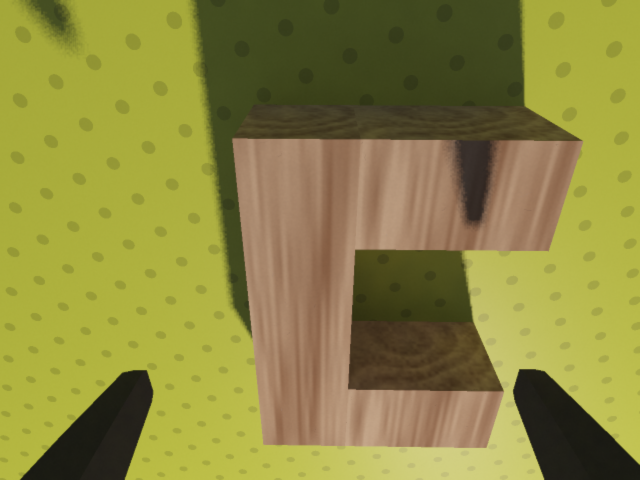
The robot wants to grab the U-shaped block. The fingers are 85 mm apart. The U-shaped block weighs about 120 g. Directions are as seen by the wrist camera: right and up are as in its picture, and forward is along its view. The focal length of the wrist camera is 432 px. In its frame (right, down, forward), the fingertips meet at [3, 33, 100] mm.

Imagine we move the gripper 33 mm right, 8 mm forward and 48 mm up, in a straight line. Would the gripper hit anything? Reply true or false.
true

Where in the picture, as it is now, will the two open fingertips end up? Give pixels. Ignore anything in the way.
[291, 181] and [630, 176]
